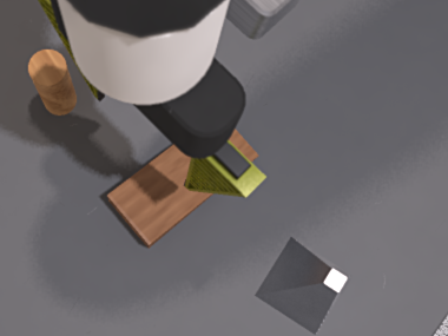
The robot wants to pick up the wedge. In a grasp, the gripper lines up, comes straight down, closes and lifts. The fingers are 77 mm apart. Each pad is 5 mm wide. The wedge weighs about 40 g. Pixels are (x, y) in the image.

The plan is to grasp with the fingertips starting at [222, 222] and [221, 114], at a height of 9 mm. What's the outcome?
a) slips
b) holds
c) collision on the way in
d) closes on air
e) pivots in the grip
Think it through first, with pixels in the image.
Way in: clear.
The fingers overlap it by 3 mm from their tips.
They meet a corner or a slope.
That's too steep for friction to hold.
Answer: a
